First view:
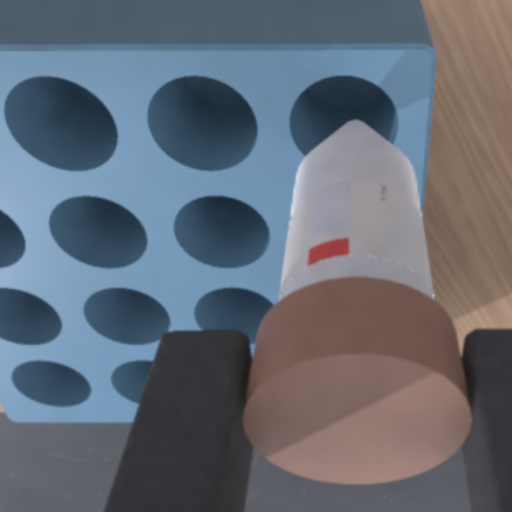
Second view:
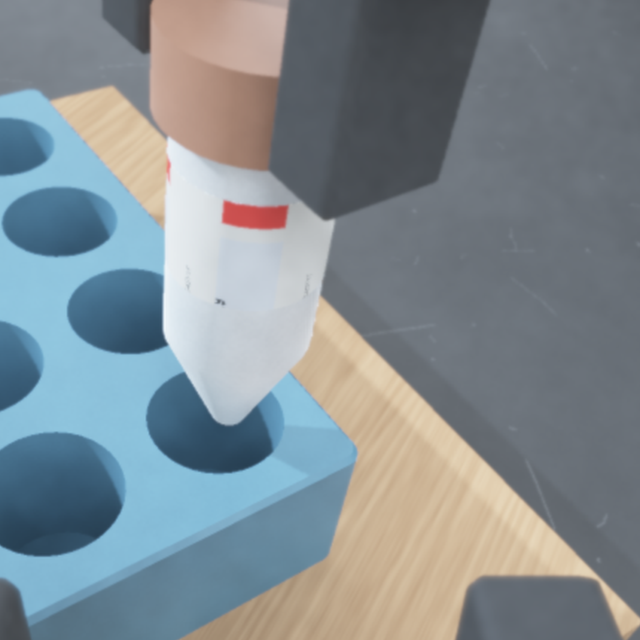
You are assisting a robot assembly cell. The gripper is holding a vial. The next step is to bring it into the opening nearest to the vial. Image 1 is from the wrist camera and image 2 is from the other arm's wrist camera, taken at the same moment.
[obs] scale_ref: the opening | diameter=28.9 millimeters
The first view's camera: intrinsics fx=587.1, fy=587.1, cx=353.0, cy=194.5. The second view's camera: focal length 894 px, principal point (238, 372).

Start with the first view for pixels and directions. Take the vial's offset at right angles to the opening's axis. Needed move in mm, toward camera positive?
-0.9 mm
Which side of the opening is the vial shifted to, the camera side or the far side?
The camera side, 0.9 mm.
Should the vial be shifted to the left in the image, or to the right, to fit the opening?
It should be shifted to the left.
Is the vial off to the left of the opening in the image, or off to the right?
It's off to the right.
